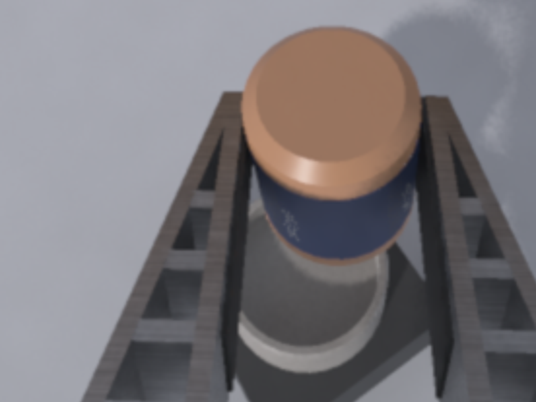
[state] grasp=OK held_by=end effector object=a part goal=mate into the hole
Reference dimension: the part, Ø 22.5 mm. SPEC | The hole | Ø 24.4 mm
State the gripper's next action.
Tilt the part's tail end 2 degrees to the right and 2 degrees nearer to the camera, pivoting on its bottom. Shift the part 6 mm to the left and 5 mm nearer to the camera. Then push it straight in.
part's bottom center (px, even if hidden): [338, 194]
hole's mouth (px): [304, 264]
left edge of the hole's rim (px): [229, 266]
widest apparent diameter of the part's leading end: 123 px
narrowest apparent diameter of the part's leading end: 119 px
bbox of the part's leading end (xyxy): [277, 137, 400, 256]
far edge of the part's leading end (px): [335, 137]
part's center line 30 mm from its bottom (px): [330, 92]
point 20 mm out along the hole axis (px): [300, 220]
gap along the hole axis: 17 mm
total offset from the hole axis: 7 mm
